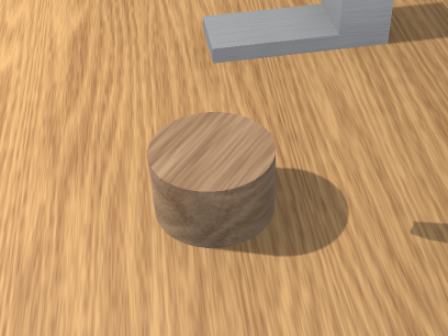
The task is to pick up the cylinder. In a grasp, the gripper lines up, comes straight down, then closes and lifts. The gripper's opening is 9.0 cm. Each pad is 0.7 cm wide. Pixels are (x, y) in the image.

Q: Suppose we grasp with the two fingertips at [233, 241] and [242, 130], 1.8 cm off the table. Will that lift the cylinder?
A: Yes.
